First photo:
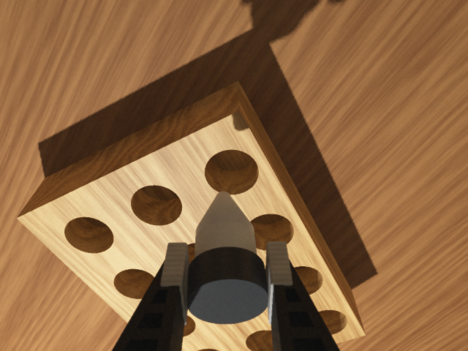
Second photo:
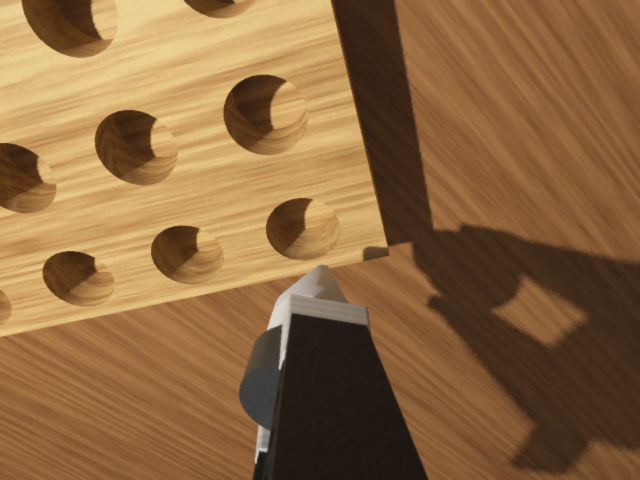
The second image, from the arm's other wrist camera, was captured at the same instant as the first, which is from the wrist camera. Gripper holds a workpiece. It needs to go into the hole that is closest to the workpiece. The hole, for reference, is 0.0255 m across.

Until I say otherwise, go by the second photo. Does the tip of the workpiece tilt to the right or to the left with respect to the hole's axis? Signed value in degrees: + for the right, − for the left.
8
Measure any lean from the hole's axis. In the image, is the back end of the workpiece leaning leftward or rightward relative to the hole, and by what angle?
Leftward, 8°
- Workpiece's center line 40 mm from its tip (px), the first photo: (227, 280)
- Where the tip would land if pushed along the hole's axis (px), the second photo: (322, 225)
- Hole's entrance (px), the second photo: (303, 230)
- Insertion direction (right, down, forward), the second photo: [0.00, -0.54, 0.84]
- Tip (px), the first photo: (223, 196)
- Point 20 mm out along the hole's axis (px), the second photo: (301, 265)
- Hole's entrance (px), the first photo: (231, 173)
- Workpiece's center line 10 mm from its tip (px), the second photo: (318, 293)
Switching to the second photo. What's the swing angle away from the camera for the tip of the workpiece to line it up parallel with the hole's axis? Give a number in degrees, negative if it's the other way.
1
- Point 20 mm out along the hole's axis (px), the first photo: (231, 198)
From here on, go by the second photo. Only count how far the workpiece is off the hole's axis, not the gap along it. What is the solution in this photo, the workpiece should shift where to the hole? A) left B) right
A
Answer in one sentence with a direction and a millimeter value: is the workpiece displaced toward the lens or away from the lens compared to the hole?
It is displaced 2.1 mm toward the lens.
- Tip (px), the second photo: (322, 271)
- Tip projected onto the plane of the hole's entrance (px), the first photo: (224, 162)
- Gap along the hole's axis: 25.9 mm
